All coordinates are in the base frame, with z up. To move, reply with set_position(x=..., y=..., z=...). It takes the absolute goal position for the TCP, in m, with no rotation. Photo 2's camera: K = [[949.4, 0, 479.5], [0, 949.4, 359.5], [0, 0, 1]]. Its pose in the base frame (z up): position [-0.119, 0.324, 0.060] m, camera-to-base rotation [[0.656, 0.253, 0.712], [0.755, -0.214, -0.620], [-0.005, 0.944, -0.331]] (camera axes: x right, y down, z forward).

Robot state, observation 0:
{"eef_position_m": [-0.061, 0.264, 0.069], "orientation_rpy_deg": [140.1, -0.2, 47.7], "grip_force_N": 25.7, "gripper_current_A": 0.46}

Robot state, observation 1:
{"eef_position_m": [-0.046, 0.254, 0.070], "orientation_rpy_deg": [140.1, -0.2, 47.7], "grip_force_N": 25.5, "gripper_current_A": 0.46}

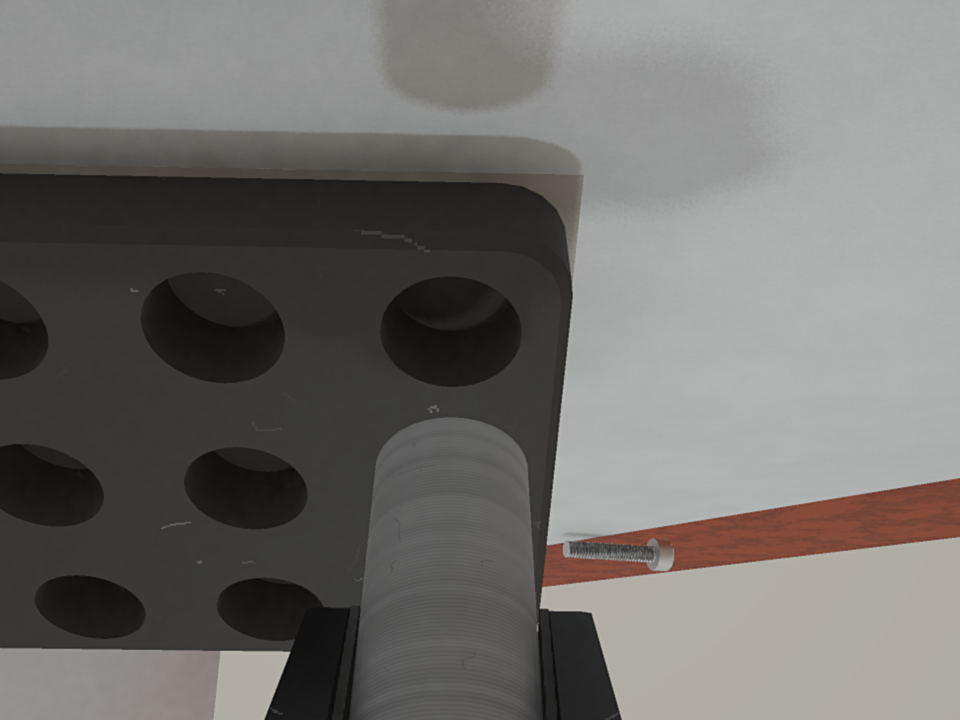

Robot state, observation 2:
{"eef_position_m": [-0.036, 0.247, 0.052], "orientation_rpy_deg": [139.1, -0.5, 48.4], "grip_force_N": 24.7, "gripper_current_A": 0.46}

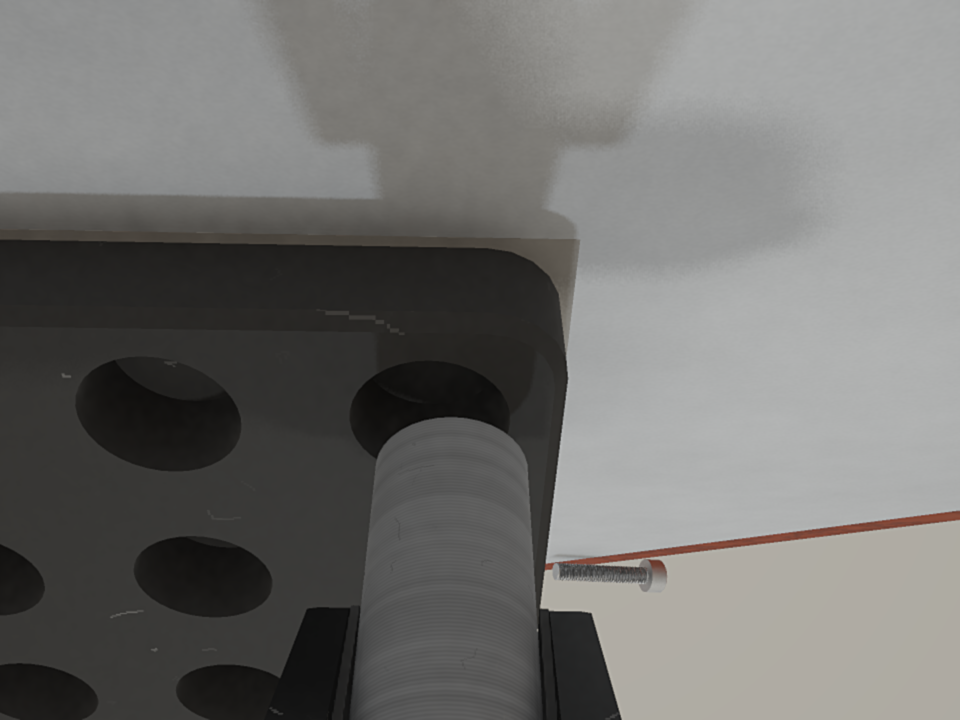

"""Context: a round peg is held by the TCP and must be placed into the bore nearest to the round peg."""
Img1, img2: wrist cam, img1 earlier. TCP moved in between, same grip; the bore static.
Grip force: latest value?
24.7 N
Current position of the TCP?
[-0.036, 0.247, 0.052]
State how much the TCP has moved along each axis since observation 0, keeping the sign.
[0.025, -0.017, -0.017]
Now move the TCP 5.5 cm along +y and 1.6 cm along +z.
set_position(x=-0.036, y=0.302, z=0.068)
